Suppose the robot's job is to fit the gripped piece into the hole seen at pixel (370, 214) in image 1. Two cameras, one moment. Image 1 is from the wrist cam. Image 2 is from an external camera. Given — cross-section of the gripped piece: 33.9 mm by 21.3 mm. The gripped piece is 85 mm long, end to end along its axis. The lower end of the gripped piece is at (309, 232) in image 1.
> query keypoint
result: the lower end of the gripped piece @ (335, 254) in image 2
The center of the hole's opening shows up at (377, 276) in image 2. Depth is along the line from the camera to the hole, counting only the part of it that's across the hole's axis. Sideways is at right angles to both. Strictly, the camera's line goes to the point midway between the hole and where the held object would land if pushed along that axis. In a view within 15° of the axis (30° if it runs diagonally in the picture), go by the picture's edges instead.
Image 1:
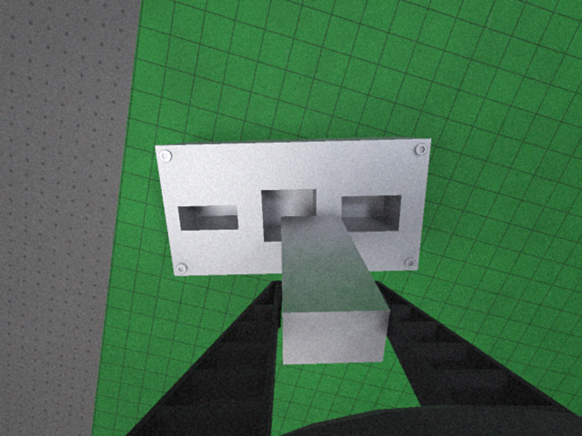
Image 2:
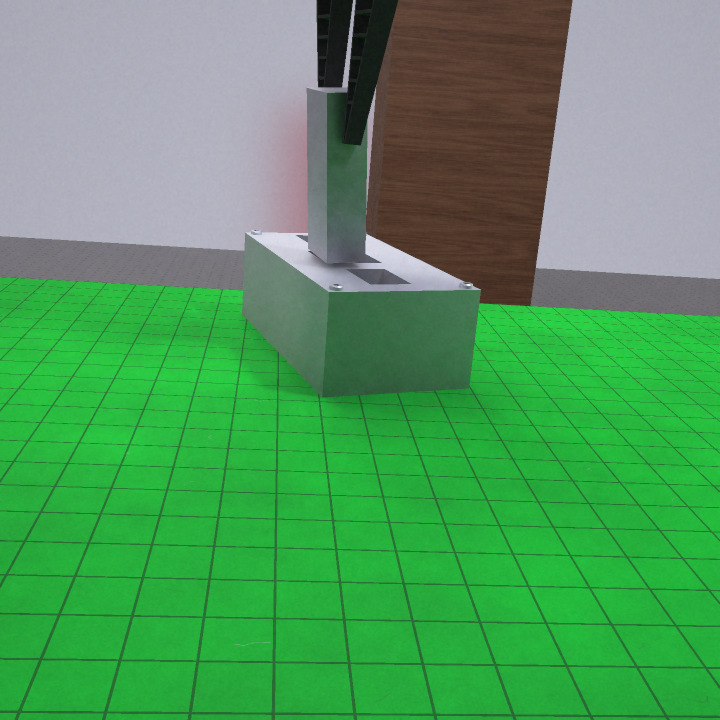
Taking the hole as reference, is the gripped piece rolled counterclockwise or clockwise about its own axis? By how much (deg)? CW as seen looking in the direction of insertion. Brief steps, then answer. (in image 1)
Across its tip, its midline runs from (281, 233) to (338, 232)
Matched to the hole, that would run from (281, 233) to (338, 231)
So it's rolled about 1° clockwise
Answer: Clockwise, 1°

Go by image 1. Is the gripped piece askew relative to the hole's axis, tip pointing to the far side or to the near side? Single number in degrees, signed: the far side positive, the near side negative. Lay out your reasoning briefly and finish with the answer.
Tip at (309, 232)
50 mm back along its center line: (320, 279)
If it were straight, that would be at (317, 271)
The difference has a component of 9.2 px to the far side
At about 2.11 px/mm, that's 9.2 / 2.11 = 4.4 mm
Its tail end leans asin(4.4 / 50) = 5° that way, so its tip points to the near side
Answer: -5

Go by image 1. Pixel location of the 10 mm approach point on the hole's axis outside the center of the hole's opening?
(375, 218)

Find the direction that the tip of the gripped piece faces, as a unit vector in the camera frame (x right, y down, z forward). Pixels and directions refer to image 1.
[-0.04, -0.36, 0.93]

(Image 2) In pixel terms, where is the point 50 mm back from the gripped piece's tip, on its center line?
(336, 160)

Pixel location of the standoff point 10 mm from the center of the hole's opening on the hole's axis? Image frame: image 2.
(379, 256)

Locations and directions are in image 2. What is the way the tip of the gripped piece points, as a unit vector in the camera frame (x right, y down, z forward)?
[-0.01, 0.93, 0.36]

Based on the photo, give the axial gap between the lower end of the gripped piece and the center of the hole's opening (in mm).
3.8 mm

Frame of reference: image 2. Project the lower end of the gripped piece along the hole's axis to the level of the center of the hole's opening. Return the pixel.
(335, 261)

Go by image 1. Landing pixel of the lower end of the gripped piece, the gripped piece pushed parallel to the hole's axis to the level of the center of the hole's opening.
(309, 230)
